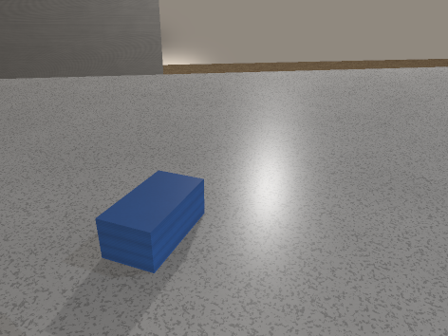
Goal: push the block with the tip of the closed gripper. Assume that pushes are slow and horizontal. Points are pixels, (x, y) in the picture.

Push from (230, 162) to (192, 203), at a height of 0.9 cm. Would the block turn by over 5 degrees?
Yes
